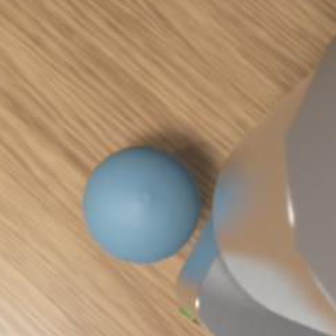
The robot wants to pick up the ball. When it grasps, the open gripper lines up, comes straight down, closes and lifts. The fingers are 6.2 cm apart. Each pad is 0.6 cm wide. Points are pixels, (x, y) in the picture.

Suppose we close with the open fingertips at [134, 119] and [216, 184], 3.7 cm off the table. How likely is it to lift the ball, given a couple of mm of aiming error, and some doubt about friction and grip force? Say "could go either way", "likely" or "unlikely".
unlikely
